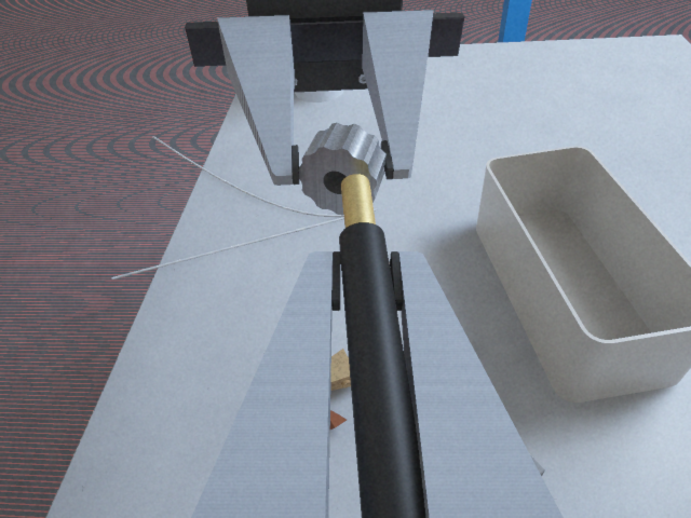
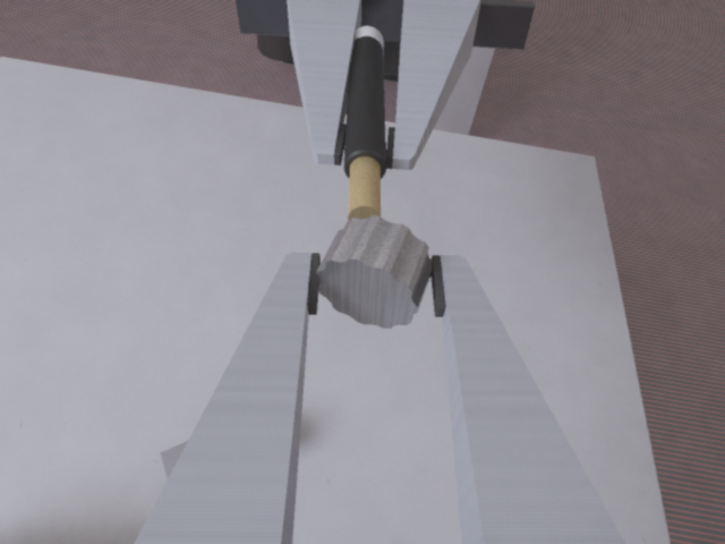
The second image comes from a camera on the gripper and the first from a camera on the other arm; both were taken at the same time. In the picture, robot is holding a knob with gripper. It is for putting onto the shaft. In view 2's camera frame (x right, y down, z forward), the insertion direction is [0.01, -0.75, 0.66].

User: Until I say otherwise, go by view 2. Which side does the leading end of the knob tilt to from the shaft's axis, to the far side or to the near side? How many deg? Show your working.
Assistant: Leading end at (384, 253)
10 mm back along its center line: (370, 283)
If it were straight, that would be at (384, 284)
The difference has a component of 1.5 px to the far side
At about 2.73 px/mm, that's 1.5 / 2.73 = 0.5 mm
Its tail end leans asin(0.5 / 10) = 3° that way, so its leading end points to the near side
=> near side, 3 degrees

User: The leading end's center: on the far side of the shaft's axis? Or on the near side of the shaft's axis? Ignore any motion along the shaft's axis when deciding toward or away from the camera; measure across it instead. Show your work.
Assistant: View 2: leading end at (384, 253), shaft at (364, 218)
View 1: leading end at (336, 182), shaft at (355, 185)
Let g be the gap along the axis, d the offset away from view 2's camera, and s the offset to the right in view 2
s ≈ 4.9 mm
In view 2 it looks 8.5 mm out along the axis: 0.68 g + 0.74 d - 0.02 s = 8.5
In view 1 it looks 1.4 mm out along the axis: 0.67 g - 0.74 d + 0.11 s = 1.4
Solving: g = 7.0 mm, d = 5.2 mm
=> far side

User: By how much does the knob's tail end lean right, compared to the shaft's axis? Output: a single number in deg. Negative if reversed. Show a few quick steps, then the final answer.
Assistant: Leading end at (384, 253)
10 mm back along its center line: (370, 283)
If it were straight, that would be at (384, 284)
The difference has a component of 14.1 px left
At about 4.23 px/mm, that's 14.1 / 4.23 = 3.3 mm
Its tail end leans asin(3.3 / 10) = 19° that way, so its leading end points right
=> -19
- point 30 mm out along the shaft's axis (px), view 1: (347, 123)
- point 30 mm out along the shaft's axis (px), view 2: (363, 315)
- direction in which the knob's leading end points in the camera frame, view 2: [0.34, -0.74, 0.57]
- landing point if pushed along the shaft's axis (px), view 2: (383, 233)
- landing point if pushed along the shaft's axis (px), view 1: (337, 198)
